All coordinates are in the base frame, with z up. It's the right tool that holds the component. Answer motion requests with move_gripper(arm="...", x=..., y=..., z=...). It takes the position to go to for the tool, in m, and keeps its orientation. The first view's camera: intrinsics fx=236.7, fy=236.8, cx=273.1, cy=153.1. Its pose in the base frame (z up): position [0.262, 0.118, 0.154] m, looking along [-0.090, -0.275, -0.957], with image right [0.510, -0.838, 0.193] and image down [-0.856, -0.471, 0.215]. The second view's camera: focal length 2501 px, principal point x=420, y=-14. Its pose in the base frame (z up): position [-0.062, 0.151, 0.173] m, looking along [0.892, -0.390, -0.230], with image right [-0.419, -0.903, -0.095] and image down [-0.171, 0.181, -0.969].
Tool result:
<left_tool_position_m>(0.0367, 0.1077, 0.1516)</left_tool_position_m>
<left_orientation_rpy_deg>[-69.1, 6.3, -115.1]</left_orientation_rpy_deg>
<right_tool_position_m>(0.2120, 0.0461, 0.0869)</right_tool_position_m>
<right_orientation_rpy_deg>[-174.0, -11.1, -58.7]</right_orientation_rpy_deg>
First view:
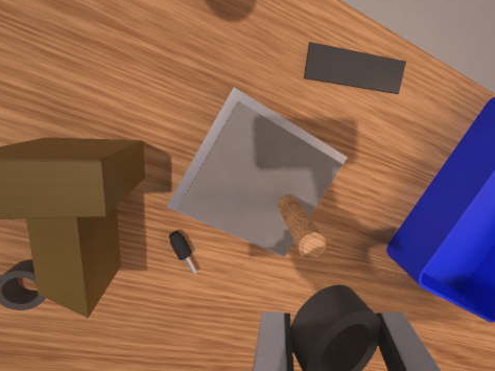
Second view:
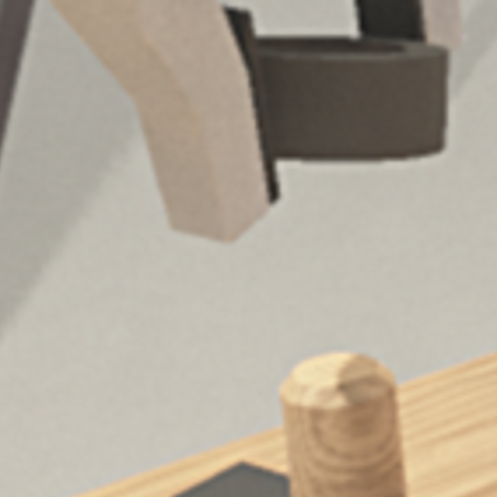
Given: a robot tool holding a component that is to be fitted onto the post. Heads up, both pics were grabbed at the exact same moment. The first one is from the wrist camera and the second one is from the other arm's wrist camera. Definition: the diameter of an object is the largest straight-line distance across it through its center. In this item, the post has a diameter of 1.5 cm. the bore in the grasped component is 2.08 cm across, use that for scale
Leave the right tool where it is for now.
move_gripper(arm="right", x=0.2120, y=0.0461, z=0.0869)
